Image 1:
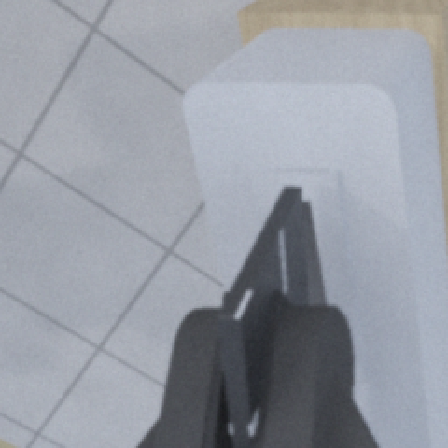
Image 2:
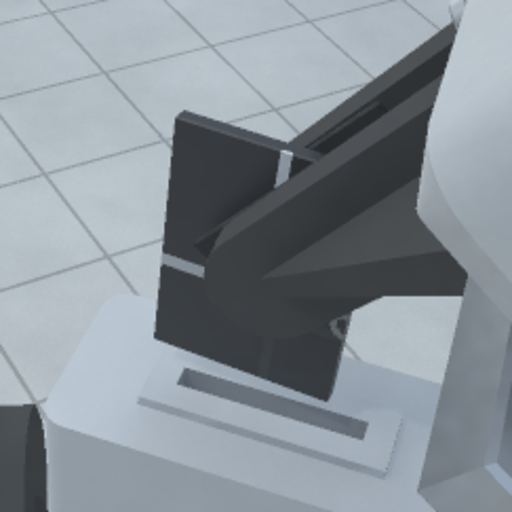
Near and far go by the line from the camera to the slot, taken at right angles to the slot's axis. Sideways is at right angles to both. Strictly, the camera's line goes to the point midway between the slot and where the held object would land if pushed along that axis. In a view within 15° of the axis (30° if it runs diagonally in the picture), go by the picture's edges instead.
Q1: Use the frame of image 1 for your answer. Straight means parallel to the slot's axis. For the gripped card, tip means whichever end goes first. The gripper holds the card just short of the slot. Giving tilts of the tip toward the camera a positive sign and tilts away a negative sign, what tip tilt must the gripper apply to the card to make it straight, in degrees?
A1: +3°
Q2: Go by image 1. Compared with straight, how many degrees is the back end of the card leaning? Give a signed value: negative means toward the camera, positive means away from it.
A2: -3°
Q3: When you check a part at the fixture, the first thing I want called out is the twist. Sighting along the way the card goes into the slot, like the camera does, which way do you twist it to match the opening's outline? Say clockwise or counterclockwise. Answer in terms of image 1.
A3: counterclockwise
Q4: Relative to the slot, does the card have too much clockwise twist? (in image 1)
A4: Yes.
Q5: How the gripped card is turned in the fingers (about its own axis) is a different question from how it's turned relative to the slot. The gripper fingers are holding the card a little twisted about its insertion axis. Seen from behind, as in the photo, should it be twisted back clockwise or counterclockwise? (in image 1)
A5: Counterclockwise
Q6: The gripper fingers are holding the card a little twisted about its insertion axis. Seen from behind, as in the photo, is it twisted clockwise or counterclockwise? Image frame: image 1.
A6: Clockwise
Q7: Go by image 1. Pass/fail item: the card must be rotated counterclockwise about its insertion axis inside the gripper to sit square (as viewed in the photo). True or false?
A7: True
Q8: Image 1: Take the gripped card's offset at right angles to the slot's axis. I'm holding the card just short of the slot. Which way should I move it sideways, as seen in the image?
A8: Right.
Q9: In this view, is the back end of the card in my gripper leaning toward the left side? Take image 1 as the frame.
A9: No
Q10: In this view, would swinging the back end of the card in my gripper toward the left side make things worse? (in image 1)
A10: No
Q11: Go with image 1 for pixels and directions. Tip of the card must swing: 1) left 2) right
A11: 2
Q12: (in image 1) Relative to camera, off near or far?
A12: Near
